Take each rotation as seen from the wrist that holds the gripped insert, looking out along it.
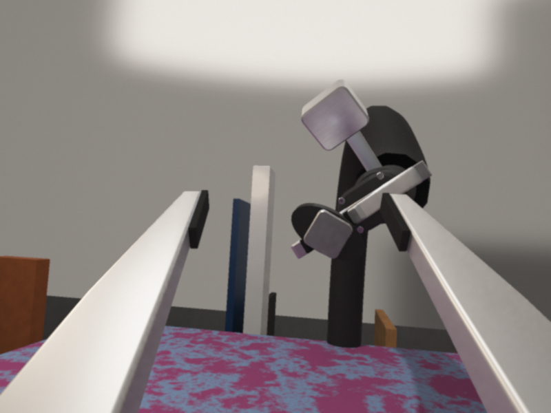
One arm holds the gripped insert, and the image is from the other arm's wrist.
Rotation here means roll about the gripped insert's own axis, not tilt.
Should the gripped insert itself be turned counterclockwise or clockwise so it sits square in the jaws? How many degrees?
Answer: Counterclockwise, 25°
